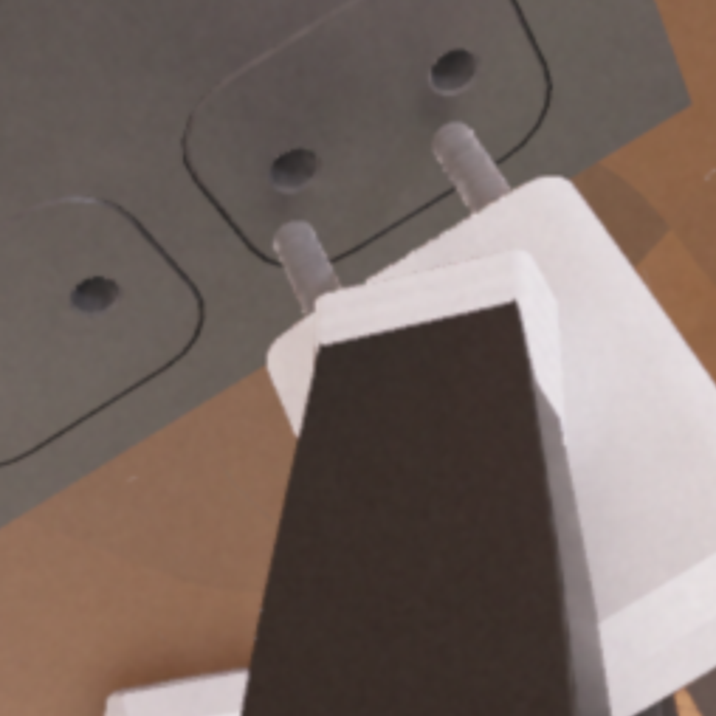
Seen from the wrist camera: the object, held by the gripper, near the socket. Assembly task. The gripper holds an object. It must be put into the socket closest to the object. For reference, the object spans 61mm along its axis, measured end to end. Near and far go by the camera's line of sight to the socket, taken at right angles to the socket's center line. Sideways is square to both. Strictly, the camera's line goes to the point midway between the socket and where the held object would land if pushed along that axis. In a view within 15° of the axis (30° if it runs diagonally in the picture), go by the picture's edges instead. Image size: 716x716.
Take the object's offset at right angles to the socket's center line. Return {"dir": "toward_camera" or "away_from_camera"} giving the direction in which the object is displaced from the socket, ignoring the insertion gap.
{"dir": "away_from_camera"}
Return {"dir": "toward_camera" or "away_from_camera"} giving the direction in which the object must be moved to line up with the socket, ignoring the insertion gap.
{"dir": "toward_camera"}
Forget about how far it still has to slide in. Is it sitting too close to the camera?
No
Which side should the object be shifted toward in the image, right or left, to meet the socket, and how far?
Right, 3.7 mm
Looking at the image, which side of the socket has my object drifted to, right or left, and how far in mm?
Left, 3.7 mm
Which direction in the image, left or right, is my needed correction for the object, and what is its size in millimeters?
Right, 3.7 mm
